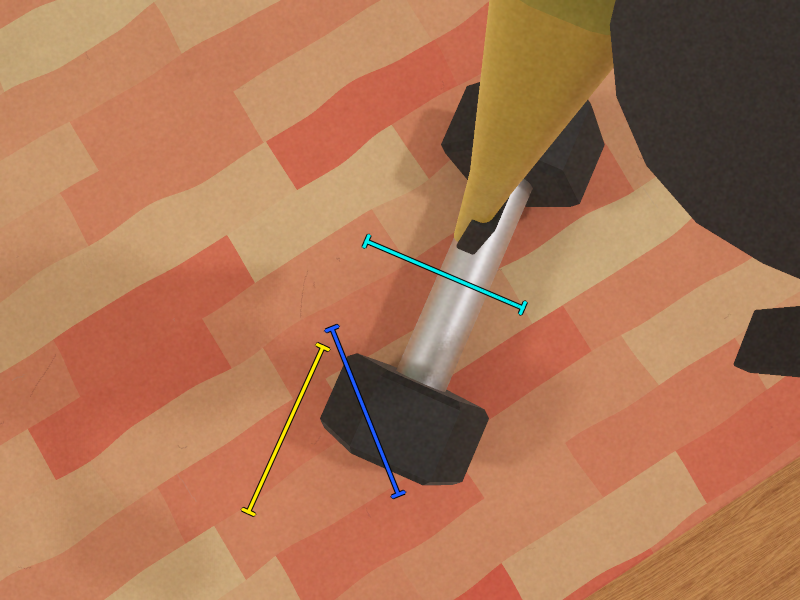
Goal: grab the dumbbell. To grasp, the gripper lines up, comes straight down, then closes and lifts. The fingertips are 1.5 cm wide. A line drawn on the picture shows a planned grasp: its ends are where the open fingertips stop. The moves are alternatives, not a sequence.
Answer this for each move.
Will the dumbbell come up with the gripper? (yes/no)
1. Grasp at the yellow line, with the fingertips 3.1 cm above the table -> no
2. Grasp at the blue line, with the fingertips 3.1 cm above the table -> no
